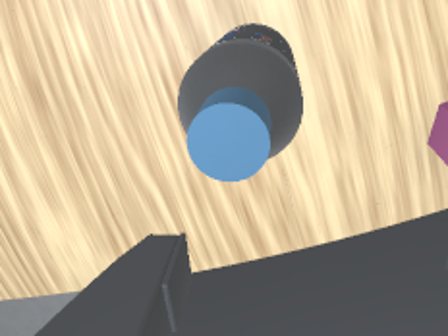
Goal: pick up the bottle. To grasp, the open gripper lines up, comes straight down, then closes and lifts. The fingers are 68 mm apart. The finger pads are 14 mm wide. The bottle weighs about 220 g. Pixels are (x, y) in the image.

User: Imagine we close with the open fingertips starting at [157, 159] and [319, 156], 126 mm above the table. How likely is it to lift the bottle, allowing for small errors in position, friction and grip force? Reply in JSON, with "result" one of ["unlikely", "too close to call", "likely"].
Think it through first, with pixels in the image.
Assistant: Way in: clear.
The fingers overlap it by 31 mm from their tips.
They meet a corner or a slope.
That's too steep for friction to hold.
Answer: {"result": "unlikely"}
